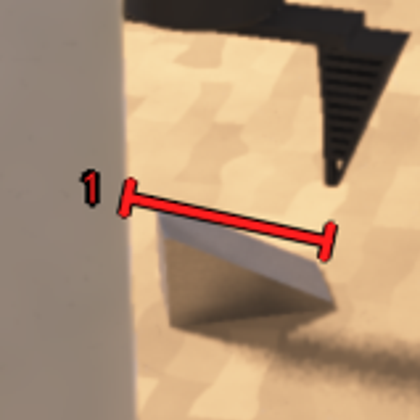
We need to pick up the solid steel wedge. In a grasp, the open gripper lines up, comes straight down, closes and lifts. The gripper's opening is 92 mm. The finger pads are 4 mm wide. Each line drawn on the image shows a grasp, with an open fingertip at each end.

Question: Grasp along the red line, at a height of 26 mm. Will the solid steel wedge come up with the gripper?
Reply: No.
